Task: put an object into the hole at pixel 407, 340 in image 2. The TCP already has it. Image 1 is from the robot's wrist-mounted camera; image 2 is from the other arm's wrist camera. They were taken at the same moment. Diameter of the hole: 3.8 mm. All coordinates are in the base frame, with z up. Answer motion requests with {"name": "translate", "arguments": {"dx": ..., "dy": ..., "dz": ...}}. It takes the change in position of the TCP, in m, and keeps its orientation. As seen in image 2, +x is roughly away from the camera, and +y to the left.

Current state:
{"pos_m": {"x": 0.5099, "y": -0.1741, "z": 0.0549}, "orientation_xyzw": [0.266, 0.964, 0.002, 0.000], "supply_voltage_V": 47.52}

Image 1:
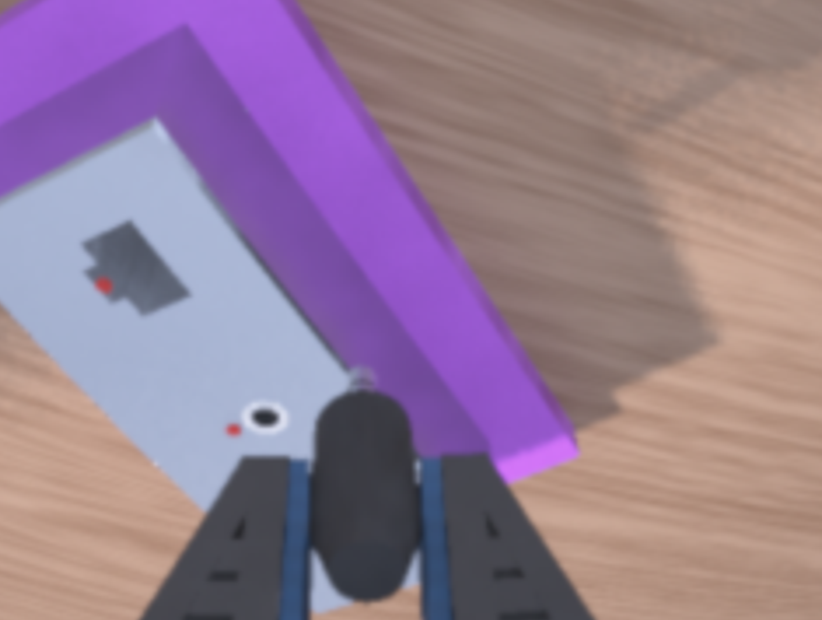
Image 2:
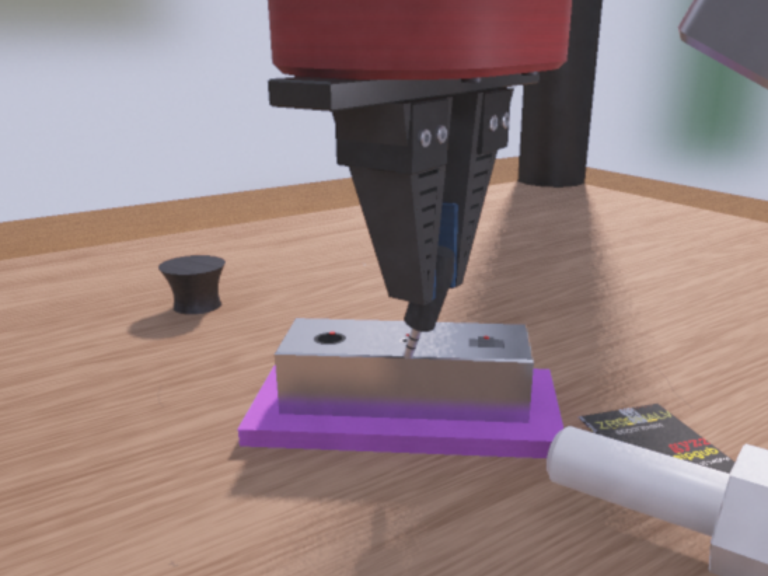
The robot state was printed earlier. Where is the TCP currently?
{"x": 0.5099, "y": -0.1741, "z": 0.0549}
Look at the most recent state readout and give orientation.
[0.266, 0.964, 0.002, 0.000]
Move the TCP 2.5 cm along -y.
{"name": "translate", "arguments": {"dx": 0.0000, "dy": -0.0250, "dz": 0.0000}}
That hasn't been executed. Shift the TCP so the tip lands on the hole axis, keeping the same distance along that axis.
{"name": "translate", "arguments": {"dx": 0.0143, "dy": 0.0005, "dz": 0.0000}}
